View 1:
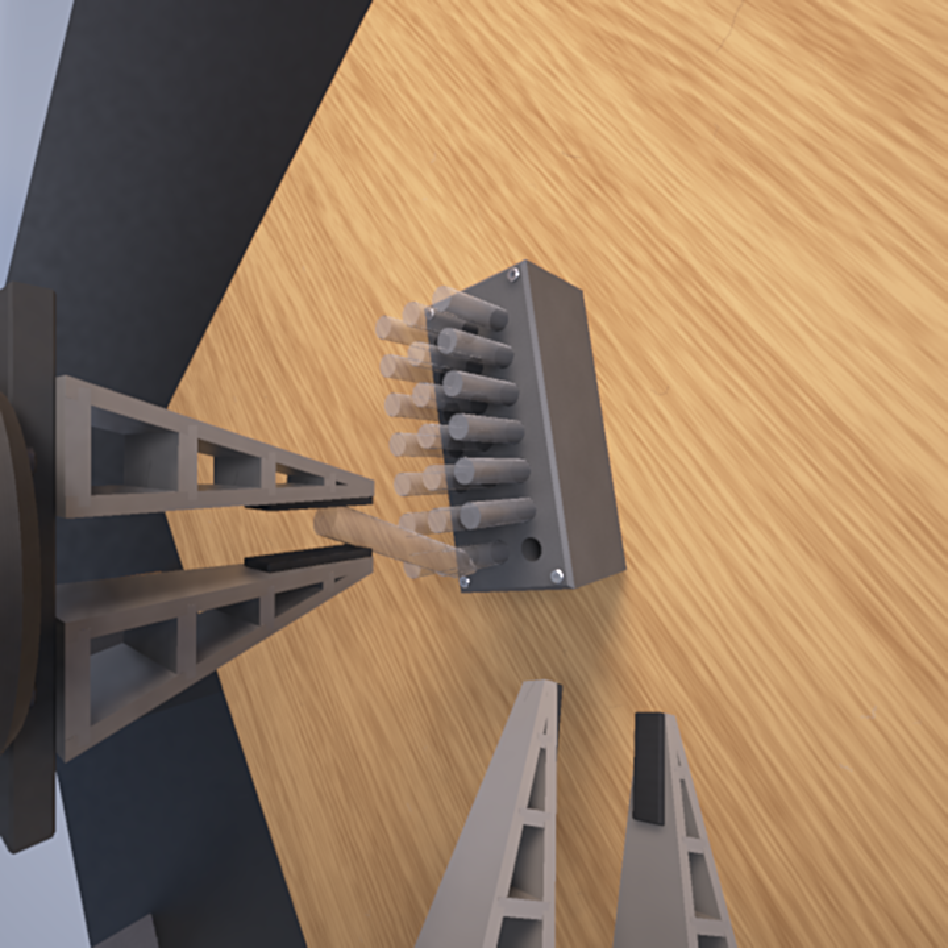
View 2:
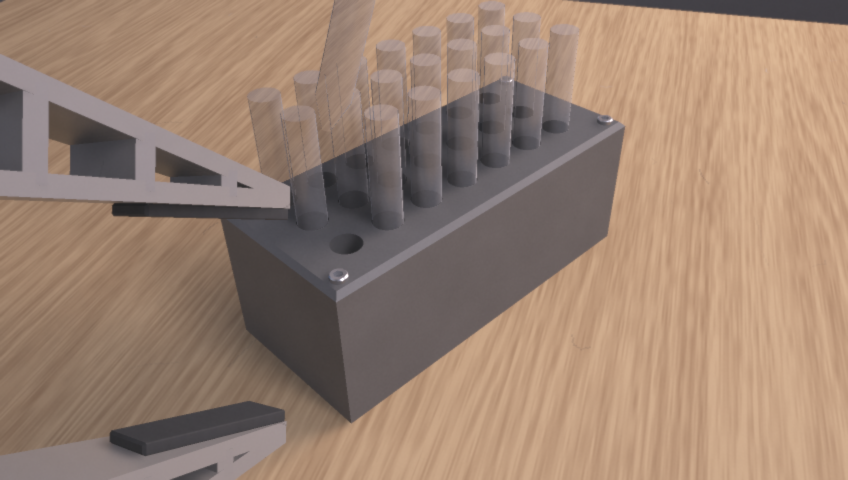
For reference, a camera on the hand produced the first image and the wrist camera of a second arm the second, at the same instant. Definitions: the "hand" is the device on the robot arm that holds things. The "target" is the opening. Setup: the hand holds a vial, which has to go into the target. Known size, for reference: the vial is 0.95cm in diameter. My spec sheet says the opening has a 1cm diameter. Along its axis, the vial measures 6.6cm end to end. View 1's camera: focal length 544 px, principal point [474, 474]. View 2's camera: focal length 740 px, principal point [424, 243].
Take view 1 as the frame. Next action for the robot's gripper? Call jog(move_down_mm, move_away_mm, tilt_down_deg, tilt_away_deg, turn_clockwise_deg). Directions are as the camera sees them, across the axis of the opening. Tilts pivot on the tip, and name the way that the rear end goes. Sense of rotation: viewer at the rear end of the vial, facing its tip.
jog(-2.6, 0.0, 19, 6, 0)
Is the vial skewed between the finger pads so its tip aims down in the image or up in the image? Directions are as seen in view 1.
Down
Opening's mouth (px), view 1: [531, 549]
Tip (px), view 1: [473, 569]
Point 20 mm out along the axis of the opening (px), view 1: [502, 555]
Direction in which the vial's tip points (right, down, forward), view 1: [0.59, 0.33, 0.74]
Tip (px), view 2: [326, 129]
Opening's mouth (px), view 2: [346, 243]
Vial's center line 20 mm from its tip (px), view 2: [343, 53]
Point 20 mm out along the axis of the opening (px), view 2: [340, 186]
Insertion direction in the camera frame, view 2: [0.02, 0.79, 0.61]
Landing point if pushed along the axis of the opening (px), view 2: [339, 248]
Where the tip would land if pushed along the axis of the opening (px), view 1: [532, 555]
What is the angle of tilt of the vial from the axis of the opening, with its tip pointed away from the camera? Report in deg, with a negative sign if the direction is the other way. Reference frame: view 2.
-9
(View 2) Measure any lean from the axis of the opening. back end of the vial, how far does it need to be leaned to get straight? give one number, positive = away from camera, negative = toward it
-9°
